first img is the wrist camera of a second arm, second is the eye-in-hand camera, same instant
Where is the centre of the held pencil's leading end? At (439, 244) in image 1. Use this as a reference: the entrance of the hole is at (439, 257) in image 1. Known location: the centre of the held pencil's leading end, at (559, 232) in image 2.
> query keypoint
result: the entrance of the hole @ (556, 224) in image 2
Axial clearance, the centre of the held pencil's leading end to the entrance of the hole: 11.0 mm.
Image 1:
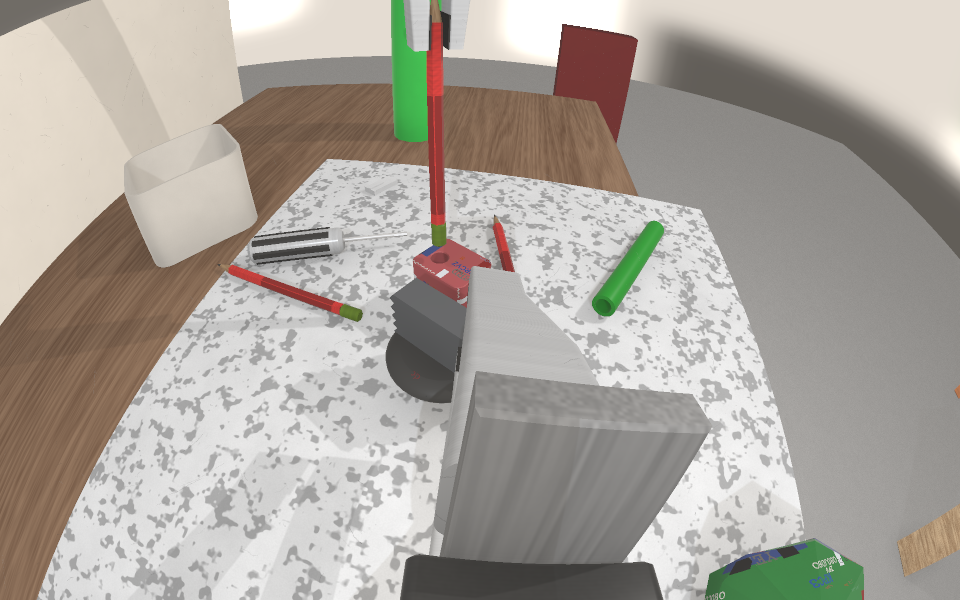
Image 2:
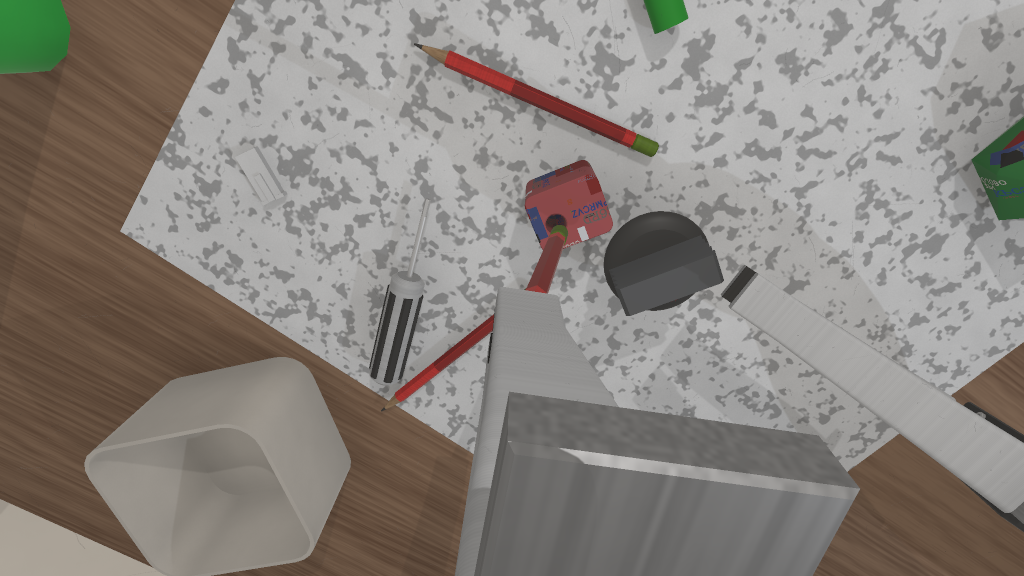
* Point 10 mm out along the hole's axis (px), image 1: (439, 243)
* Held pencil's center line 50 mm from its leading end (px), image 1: (436, 160)
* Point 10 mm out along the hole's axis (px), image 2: (556, 230)
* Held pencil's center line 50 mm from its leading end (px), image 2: (547, 264)
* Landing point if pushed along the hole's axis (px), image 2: (558, 226)
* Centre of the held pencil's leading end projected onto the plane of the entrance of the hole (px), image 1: (439, 259)
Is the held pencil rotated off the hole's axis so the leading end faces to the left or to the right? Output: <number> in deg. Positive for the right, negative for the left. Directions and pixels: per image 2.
8
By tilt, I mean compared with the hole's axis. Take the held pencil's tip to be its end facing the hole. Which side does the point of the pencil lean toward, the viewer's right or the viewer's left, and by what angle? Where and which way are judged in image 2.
The viewer's right, 8°
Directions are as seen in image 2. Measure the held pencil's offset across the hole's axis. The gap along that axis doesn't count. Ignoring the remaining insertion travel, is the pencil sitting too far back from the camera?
Yes.
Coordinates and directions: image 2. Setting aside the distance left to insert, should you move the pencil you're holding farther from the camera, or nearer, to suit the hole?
Nearer
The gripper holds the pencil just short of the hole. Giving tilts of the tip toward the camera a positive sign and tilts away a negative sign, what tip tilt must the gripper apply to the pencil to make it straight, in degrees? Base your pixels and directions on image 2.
+3°
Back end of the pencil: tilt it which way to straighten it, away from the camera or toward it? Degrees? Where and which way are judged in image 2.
Away from the camera, 3°
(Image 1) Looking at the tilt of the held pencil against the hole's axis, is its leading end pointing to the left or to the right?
Right
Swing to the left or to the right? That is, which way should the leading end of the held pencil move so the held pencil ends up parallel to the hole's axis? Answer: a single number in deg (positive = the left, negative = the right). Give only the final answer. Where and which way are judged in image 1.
2
